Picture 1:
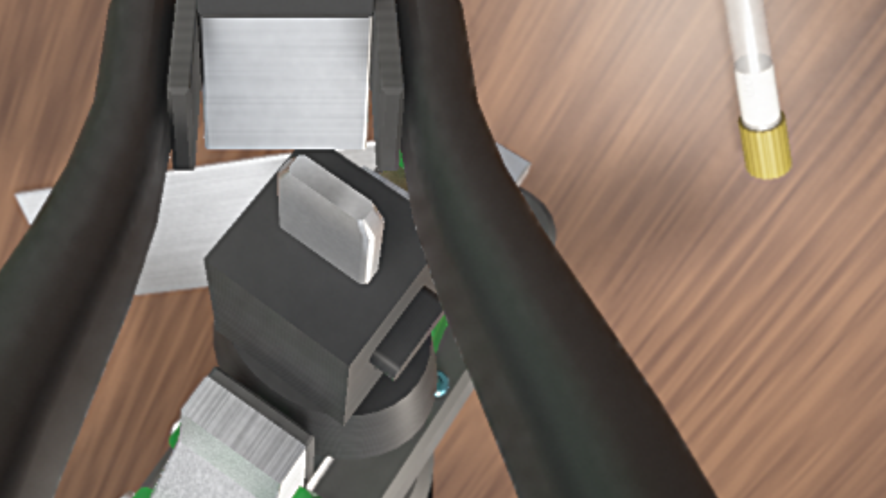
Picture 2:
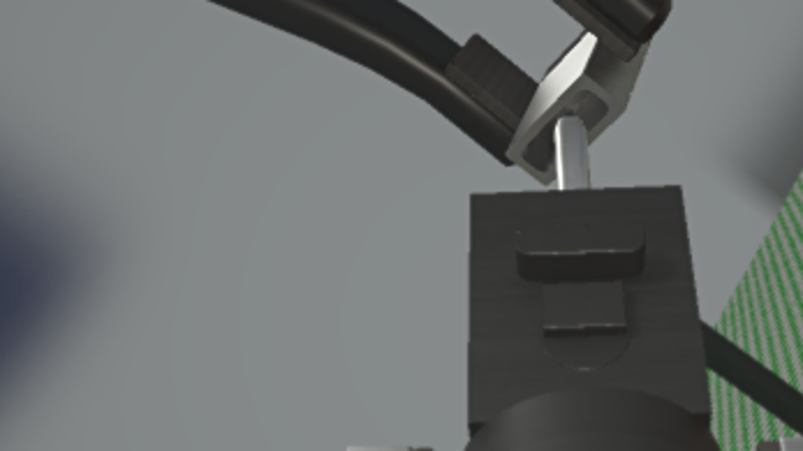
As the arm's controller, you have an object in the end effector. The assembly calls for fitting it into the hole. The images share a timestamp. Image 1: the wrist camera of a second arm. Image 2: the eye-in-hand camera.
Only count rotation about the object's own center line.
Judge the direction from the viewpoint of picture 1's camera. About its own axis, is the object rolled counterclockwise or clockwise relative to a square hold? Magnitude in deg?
2° clockwise

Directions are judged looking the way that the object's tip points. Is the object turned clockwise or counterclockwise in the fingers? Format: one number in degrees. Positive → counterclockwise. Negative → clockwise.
2

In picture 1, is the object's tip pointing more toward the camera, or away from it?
toward
